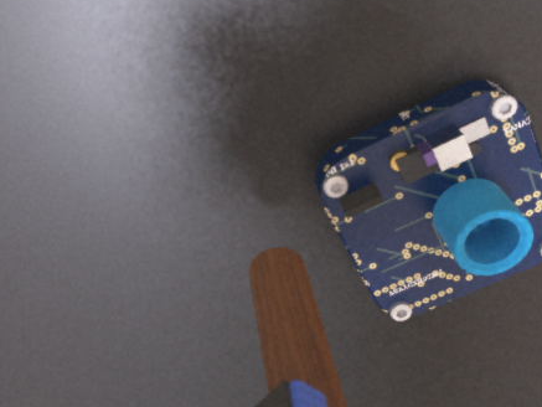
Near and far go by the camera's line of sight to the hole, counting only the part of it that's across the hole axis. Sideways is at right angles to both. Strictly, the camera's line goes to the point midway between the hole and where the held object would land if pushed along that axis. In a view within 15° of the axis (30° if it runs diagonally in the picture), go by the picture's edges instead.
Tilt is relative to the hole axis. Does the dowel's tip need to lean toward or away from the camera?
It needs to lean away from the camera.

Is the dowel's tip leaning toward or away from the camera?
It's leaning toward the camera.

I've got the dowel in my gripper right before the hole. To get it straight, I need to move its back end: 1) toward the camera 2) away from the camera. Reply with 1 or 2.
1

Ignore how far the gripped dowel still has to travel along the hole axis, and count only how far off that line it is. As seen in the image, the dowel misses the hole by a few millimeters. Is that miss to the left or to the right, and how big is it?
To the left, 49.5 mm

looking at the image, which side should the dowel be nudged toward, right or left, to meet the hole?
right
